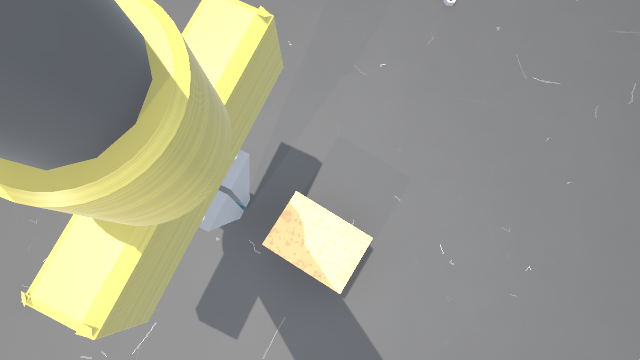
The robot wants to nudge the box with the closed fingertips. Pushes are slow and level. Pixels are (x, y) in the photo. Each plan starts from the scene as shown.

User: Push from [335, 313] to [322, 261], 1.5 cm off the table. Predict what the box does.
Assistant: It slides, and turns counterclockwise by about 15° (seen from above).

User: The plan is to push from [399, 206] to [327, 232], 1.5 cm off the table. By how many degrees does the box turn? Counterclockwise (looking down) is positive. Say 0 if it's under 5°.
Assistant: 0
